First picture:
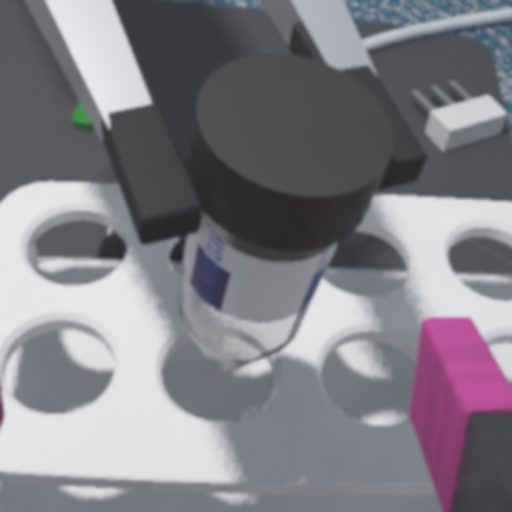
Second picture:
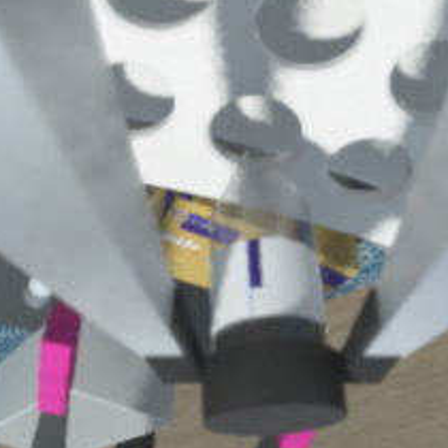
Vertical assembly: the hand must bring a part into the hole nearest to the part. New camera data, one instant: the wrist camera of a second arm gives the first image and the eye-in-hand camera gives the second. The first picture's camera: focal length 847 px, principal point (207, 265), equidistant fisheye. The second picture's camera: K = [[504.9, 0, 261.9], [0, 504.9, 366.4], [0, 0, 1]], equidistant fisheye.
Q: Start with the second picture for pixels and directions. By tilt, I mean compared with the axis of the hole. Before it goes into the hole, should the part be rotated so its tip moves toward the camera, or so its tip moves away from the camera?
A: It should be rotated so its tip moves away from the camera.
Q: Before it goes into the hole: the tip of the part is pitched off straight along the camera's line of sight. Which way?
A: Toward the lens
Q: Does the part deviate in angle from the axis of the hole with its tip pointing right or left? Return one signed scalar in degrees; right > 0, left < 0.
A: -4
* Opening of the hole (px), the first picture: (219, 368)
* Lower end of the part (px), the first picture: (223, 360)
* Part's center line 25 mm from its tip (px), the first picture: (242, 299)
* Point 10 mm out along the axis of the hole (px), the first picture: (221, 343)
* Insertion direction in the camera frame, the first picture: [-0.04, 0.66, 0.75]
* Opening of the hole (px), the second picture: (255, 136)
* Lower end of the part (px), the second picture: (256, 153)
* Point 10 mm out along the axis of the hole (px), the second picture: (255, 159)
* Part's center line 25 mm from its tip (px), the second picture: (261, 224)
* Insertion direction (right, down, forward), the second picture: [0.00, -0.91, 0.42]
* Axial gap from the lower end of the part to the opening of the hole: 5.6 mm
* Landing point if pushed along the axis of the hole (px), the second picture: (256, 141)
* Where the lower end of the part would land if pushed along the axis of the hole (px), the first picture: (222, 374)
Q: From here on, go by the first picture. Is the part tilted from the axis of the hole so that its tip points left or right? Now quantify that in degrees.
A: 6 deg left
